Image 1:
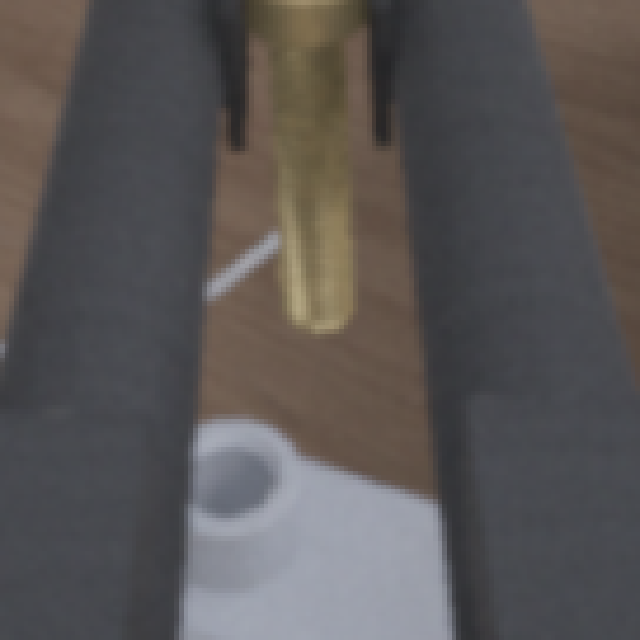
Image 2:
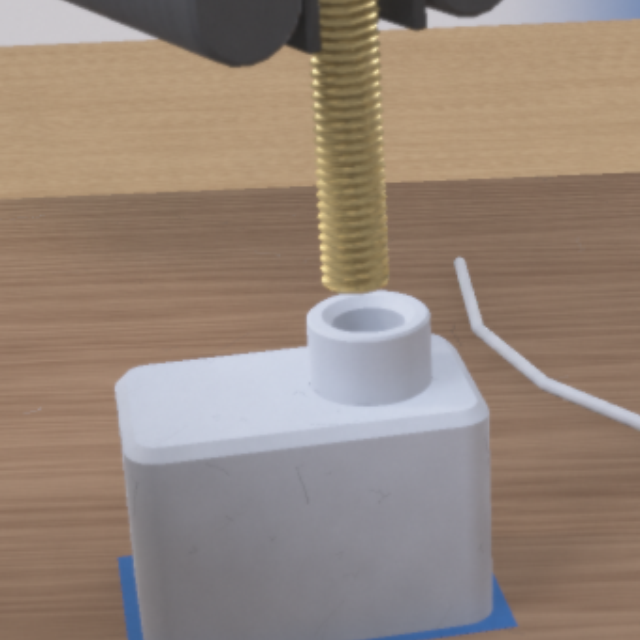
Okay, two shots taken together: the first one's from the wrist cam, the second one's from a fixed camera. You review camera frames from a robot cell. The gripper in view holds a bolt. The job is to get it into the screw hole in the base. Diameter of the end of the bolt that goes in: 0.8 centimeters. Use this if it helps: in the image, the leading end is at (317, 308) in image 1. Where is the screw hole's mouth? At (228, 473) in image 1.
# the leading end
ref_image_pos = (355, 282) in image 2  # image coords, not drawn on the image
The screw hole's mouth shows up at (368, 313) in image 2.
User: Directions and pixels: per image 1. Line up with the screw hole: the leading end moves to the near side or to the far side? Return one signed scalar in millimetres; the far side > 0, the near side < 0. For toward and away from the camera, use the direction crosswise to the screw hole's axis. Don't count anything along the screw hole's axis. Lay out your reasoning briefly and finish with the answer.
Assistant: Image 1: leading end at (317, 308), screw hole at (228, 473)
Image 2: leading end at (355, 282), screw hole at (368, 313)
Let g be the gap along the axis, d the offset away from image 1's camera, and s the offset to the right in image 1
s ≈ 10.8 mm
In image 1 it looks 16.0 mm out along the axis: 0.66 g + 0.75 d - 0.04 s = 16.0
In image 2 it looks 3.6 mm out along the axis: 0.92 g - 0.32 d - 0.24 s = 3.6
Solving: g = 11.0 mm, d = 12.2 mm
Answer: -12.2
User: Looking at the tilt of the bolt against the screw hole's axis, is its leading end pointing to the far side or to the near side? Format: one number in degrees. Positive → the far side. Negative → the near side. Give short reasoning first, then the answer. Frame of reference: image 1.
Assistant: If it were straight, the bolt would be seen about 47° from end-on
It's seen about 47° from end-on
Its back end leans 47 - 47 = 0°
Answer: 0
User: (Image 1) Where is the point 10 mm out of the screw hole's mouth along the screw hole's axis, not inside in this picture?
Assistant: (222, 406)
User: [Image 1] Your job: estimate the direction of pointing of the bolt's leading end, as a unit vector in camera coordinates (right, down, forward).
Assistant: [0.04, 0.87, 0.49]
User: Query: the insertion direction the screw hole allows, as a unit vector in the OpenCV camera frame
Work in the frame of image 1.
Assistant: [0.04, 0.87, 0.49]
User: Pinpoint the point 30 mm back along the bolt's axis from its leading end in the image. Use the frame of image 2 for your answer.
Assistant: (343, 27)
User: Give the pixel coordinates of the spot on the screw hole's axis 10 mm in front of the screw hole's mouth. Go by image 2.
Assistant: (364, 239)
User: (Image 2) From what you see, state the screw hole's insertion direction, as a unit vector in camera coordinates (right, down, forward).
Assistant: [0.02, 0.91, 0.40]
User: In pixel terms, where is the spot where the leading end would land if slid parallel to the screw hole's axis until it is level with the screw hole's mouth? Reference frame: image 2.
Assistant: (360, 369)
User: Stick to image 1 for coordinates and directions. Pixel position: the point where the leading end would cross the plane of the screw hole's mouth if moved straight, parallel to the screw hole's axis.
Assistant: (320, 380)
